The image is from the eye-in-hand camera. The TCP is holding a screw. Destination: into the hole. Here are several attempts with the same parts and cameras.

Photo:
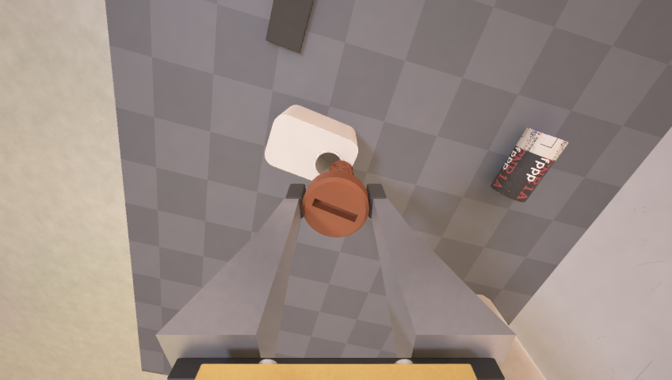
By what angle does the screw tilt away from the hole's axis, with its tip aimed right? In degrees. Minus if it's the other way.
+3

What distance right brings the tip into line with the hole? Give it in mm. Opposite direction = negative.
-10

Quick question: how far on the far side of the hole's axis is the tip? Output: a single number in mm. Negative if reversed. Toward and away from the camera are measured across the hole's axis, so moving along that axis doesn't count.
+3
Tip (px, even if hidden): (341, 171)
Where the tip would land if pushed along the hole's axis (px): (341, 170)
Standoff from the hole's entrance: 3 mm

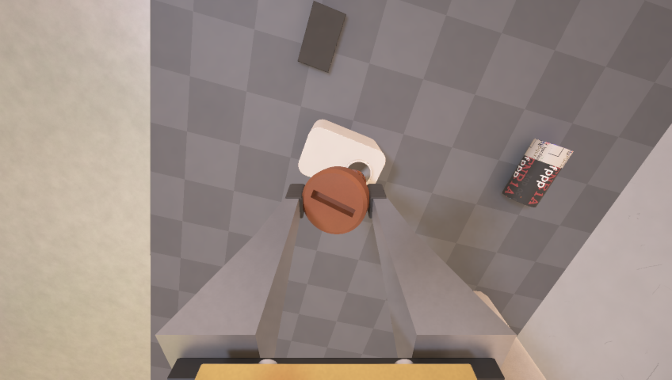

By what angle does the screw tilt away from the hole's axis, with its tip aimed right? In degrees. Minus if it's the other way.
+12

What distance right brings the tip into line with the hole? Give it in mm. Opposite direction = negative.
+5
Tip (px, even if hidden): (353, 181)
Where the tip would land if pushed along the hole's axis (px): (352, 174)

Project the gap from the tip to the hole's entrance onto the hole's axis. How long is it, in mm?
Unclear at this size: roughly 0 to 20 mm. A closer look would help.

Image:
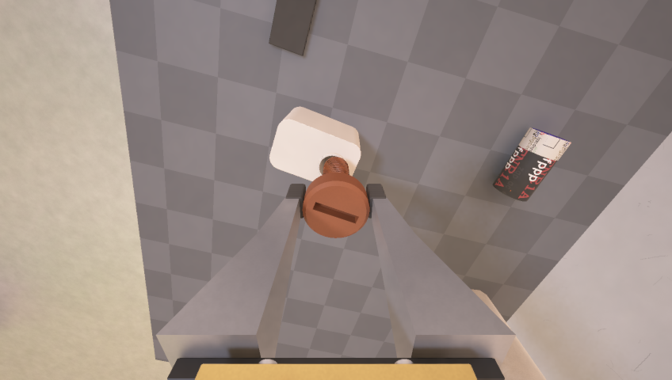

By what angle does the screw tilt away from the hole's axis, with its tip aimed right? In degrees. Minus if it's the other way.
-2

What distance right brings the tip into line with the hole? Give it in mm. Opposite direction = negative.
-3

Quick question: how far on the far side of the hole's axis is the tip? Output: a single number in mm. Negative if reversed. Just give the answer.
-3
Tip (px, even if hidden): (336, 168)
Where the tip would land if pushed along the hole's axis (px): (336, 164)
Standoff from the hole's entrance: 7 mm

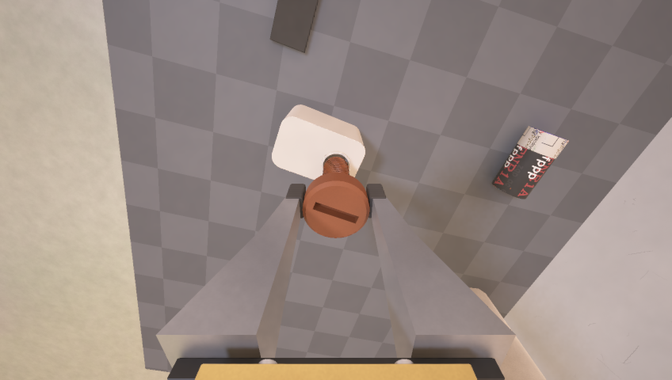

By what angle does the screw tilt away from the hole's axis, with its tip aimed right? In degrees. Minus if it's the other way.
0

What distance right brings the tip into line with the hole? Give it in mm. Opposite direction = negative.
0

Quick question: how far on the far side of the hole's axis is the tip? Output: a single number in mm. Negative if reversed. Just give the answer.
0
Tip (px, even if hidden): (336, 168)
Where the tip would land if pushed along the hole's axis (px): (336, 166)
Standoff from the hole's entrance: 4 mm

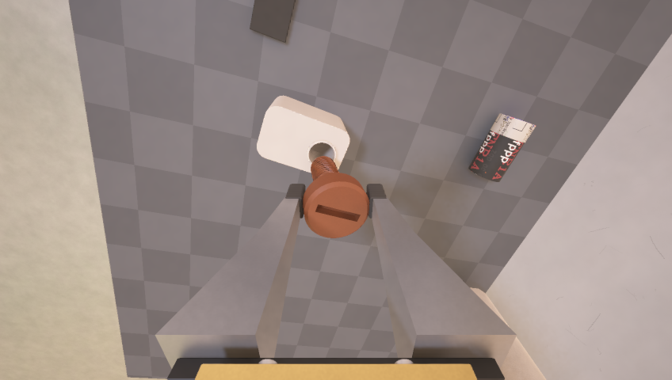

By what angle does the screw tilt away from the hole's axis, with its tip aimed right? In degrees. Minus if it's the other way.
-5

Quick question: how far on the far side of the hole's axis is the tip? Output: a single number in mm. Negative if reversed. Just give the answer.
+6
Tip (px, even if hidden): (323, 167)
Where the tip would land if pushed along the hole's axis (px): (322, 161)
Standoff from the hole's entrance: 12 mm

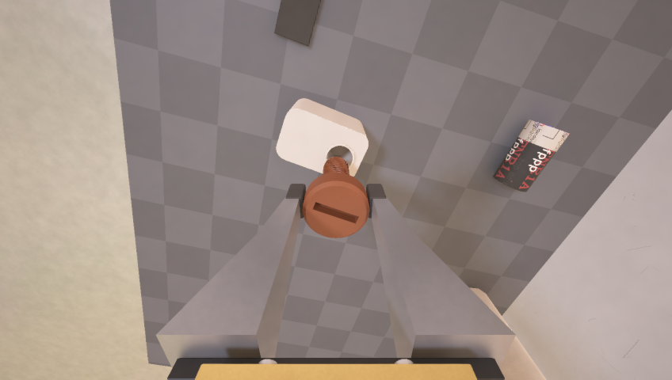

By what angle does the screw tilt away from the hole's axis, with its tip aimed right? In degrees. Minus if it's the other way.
0

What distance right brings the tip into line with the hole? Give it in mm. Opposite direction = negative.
+3

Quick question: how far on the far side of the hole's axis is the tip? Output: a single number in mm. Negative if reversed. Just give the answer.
+4
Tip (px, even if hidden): (336, 168)
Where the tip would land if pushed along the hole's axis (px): (336, 163)
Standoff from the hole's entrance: 10 mm

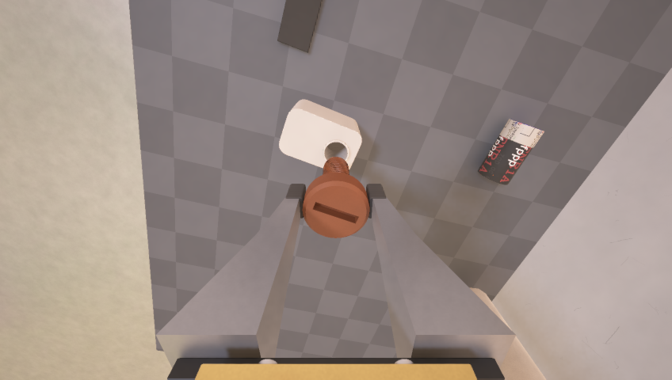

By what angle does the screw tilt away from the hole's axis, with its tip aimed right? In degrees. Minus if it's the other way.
0

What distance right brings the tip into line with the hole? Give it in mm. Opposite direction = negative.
0

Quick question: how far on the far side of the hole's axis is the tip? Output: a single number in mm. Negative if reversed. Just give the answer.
0
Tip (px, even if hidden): (336, 168)
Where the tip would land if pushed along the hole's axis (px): (336, 153)

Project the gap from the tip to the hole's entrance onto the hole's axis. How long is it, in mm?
Unclear at this size: roughly 13 to 37 mm. A closer look would help.

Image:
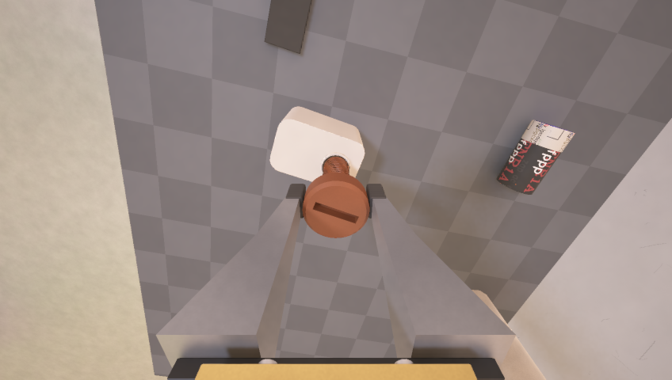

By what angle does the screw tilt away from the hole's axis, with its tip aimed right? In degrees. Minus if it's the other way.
0

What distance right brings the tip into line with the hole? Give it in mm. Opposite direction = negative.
0

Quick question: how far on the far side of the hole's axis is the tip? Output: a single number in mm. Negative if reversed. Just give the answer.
0
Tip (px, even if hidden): (336, 168)
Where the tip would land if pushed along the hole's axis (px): (336, 168)
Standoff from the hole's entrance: 0 mm
